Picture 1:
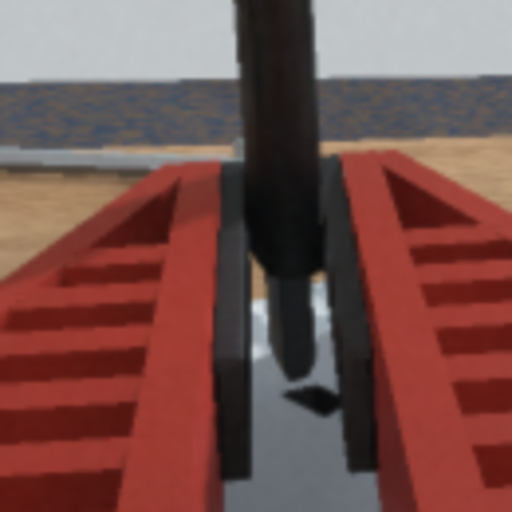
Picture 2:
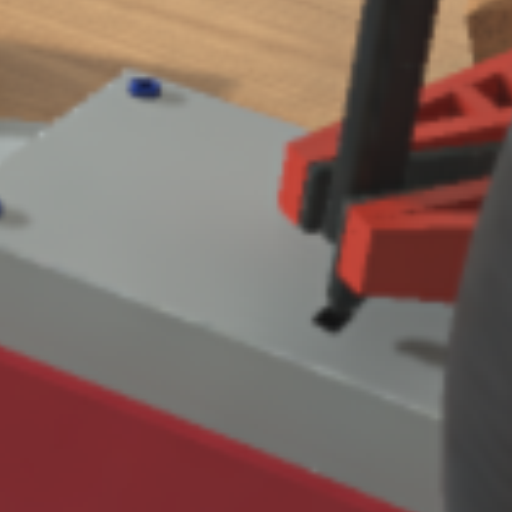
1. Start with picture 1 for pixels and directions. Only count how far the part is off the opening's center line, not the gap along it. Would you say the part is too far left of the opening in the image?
Yes
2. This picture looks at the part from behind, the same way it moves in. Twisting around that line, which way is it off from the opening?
Clockwise.
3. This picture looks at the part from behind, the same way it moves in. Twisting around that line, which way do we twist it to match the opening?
Counterclockwise.
